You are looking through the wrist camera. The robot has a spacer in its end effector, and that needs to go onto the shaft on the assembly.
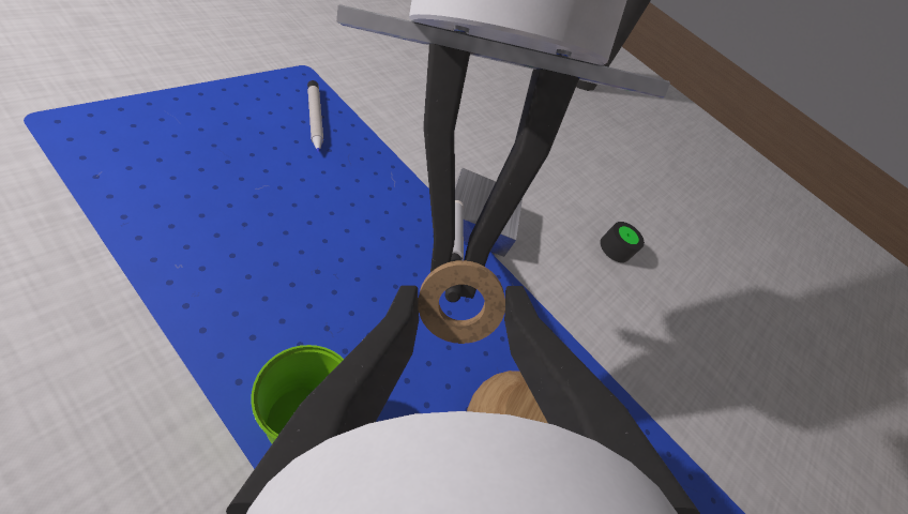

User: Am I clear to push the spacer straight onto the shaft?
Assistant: Yes. It's lined up and straight, so slide it straight on.
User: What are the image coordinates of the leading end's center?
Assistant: [461, 300]
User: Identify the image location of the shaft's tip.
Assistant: [452, 296]
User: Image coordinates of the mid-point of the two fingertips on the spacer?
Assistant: [461, 304]
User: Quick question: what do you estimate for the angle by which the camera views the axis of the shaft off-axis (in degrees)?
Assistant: 26°
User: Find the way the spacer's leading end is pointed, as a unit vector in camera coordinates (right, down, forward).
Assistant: [0.01, -0.36, 0.93]
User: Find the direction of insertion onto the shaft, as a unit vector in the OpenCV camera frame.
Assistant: [0.02, -0.36, 0.93]
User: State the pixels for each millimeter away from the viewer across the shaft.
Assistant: 2.2
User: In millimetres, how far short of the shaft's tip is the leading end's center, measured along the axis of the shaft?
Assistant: 9 mm
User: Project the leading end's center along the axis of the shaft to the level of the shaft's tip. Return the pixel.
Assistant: [461, 290]
